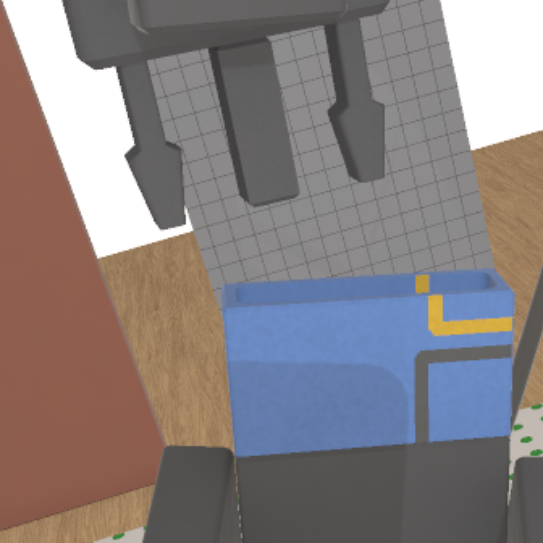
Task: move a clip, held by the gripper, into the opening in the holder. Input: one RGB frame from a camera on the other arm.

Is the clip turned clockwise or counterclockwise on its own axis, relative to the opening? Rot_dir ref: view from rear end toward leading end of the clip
counterclockwise
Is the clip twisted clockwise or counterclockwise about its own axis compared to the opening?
counterclockwise
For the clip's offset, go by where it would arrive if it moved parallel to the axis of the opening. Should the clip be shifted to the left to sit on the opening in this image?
No
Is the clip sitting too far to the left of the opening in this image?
Yes
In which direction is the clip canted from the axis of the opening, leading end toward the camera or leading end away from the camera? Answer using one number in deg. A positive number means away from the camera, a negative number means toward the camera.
0
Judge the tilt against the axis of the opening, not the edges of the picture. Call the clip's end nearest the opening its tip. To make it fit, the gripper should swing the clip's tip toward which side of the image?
Left
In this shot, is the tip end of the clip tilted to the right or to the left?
It's tilted to the right.
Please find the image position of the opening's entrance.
(366, 287)
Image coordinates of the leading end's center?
(270, 199)
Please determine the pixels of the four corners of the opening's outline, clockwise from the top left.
(234, 286), (486, 271), (499, 288), (236, 304)
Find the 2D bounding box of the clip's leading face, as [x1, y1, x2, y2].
[153, 170, 386, 230]
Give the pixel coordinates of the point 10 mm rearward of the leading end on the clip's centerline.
(250, 102)
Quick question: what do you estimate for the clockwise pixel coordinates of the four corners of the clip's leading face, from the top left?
(153, 220), (371, 170), (386, 177), (160, 230)
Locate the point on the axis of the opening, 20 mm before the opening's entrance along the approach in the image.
(360, 98)
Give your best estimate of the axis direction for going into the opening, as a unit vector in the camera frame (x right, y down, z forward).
[0.01, 0.90, 0.44]
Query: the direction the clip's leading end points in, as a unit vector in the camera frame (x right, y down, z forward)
[0.15, 0.88, 0.45]
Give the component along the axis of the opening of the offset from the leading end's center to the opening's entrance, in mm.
10.0
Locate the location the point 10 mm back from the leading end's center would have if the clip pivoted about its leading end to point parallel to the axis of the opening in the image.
(264, 101)
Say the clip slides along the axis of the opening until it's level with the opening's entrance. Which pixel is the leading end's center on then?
(276, 290)
